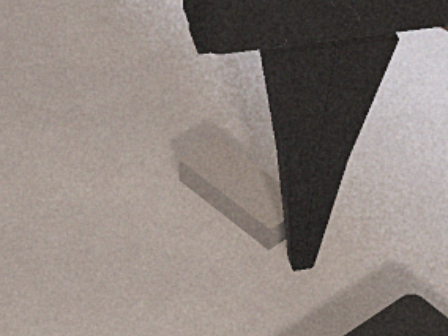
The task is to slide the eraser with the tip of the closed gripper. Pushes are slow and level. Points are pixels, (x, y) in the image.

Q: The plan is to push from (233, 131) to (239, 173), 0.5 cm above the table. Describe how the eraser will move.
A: It slides, and turns counterclockwise by about 15° (seen from above).
